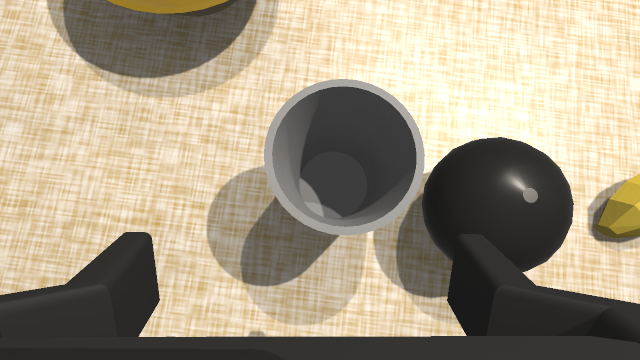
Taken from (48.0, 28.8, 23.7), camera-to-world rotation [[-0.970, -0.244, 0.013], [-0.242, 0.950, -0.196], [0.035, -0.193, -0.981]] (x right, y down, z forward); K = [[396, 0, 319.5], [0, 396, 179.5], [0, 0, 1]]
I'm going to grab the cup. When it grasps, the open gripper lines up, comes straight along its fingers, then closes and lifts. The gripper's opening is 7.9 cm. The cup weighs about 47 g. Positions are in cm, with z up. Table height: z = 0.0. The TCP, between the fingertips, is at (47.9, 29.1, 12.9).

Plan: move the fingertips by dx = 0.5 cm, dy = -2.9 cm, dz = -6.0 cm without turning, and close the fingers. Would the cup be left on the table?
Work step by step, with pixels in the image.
Open fingertips: (219, 194) and (403, 196)
Their height above the table: 6.9 cm
Way in: a finger hits the cup at (407, 206).
Answer: Yes.

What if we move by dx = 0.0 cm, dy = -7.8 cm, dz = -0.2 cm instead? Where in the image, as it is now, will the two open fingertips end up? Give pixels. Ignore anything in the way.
(240, 16) and (493, 23)

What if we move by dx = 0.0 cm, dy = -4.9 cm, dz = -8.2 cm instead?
(250, 165) and (409, 167)

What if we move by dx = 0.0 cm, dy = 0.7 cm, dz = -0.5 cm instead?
(154, 293) and (439, 294)
